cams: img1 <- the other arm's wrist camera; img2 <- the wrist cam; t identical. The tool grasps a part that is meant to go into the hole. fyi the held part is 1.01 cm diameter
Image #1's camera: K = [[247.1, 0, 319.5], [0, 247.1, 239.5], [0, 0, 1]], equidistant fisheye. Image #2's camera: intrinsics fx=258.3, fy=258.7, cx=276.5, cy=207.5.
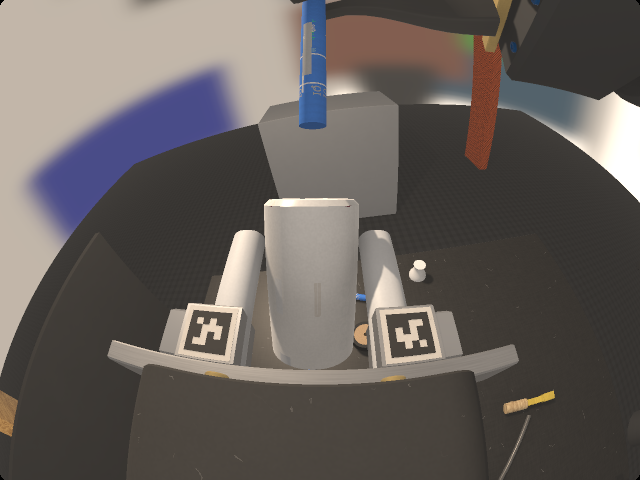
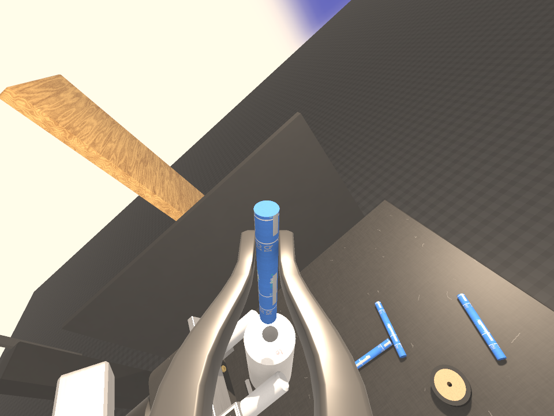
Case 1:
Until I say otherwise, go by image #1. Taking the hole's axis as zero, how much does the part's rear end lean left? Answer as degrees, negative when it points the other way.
0
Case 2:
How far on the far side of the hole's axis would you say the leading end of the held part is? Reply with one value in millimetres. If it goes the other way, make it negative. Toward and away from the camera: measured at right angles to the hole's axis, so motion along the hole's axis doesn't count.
-1.6
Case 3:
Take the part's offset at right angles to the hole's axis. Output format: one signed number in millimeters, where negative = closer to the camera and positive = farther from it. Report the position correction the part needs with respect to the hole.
1.6
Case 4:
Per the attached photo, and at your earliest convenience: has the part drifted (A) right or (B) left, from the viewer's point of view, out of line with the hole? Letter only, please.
A
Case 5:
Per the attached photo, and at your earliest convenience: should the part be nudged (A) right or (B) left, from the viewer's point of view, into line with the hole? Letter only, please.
B
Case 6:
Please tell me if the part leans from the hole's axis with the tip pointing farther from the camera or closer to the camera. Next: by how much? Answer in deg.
0°
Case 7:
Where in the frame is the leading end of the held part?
x=312, y=125
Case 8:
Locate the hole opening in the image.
x=309, y=198
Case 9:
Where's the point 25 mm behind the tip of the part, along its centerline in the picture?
x=313, y=67
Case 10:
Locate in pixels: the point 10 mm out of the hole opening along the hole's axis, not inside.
x=309, y=171
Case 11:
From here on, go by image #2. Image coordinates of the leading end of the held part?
x=268, y=315
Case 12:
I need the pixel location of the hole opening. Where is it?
x=270, y=333
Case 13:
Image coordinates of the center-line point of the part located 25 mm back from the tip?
x=267, y=292
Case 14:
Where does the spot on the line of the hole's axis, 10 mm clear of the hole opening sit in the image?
x=270, y=326
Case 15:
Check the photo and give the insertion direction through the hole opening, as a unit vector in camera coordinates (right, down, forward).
[-0.01, 0.77, 0.64]
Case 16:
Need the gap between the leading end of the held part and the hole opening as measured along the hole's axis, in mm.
27.2
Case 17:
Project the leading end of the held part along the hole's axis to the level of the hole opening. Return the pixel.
x=268, y=336
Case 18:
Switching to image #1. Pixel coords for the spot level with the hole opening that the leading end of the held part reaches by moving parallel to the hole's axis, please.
x=312, y=198
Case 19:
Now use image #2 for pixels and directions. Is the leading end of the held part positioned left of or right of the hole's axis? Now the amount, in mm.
1.0 mm left
